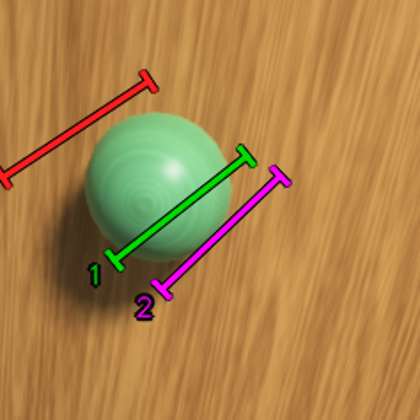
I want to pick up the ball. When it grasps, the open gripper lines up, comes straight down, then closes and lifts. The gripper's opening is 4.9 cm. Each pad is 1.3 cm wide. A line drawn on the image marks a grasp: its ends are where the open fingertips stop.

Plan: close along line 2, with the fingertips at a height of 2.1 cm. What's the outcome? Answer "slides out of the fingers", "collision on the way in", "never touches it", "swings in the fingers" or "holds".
slides out of the fingers
